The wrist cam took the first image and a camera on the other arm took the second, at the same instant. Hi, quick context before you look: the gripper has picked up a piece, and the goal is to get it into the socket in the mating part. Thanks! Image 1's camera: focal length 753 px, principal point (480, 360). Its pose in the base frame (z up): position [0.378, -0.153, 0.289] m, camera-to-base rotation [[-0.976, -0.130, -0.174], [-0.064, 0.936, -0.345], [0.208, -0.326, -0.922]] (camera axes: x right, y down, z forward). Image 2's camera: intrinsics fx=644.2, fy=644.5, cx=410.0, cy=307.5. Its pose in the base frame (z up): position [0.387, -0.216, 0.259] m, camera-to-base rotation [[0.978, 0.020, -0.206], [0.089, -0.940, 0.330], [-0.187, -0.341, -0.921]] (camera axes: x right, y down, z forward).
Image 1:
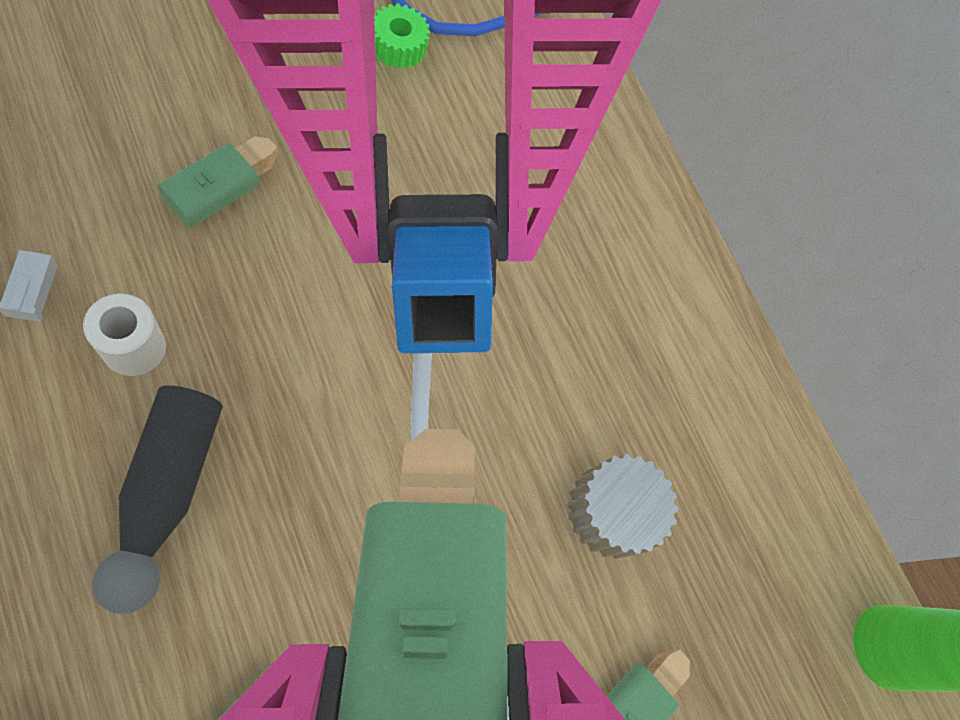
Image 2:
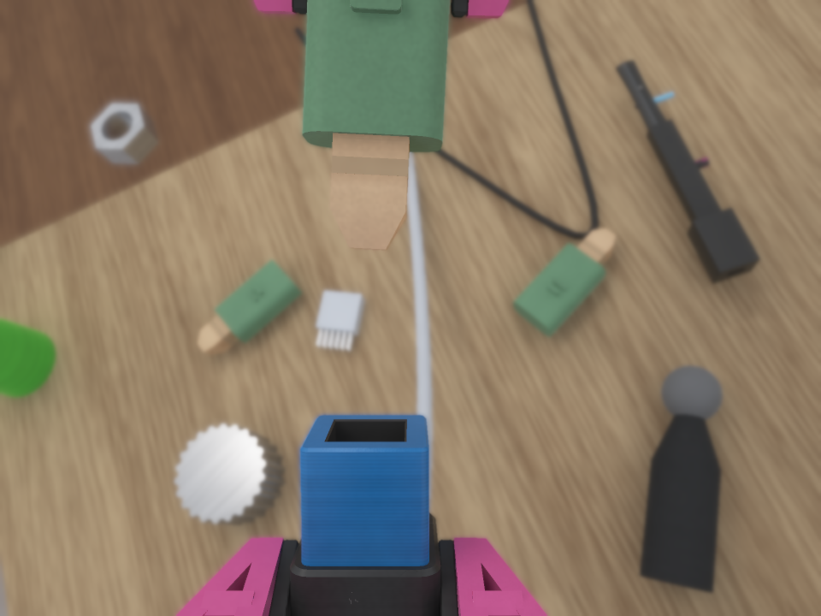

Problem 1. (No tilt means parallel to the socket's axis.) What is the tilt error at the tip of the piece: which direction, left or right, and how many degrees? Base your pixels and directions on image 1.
Right, 3°
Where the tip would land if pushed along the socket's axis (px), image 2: (369, 426)
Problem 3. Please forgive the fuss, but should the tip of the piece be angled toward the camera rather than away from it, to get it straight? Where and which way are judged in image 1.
No
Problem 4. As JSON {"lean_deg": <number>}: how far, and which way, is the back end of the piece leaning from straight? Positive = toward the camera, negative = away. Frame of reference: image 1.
{"lean_deg": -3}
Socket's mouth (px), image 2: (368, 429)
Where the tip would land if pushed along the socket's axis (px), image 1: (442, 326)
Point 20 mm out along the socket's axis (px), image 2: (367, 284)
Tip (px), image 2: (368, 249)
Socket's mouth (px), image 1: (443, 319)
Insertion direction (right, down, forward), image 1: [-0.03, -0.70, 0.71]
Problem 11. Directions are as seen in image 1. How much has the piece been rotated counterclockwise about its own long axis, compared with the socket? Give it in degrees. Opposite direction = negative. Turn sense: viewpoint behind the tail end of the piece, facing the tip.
0
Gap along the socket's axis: 24.8 mm
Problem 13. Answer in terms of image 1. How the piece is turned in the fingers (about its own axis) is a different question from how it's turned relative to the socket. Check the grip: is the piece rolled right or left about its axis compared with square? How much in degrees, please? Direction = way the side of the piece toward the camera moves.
Right, 1°
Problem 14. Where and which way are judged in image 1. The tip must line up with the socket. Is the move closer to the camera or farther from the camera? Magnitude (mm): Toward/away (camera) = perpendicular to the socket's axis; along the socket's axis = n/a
Closer, 1.6 mm
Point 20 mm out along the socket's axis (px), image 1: (442, 407)
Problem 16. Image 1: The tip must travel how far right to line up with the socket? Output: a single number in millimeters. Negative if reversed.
0.1
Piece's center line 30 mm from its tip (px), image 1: (429, 640)
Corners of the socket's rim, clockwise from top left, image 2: (335, 419), (405, 419), (404, 441), (326, 441)
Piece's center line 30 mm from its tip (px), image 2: (378, 24)
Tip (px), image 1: (442, 439)
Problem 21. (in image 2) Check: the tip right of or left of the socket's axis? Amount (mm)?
Right, 0.2 mm
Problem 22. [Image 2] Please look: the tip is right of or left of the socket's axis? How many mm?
Right, 0.2 mm
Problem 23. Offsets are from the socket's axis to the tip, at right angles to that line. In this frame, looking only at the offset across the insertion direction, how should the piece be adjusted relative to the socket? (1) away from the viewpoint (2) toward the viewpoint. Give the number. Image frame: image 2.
2
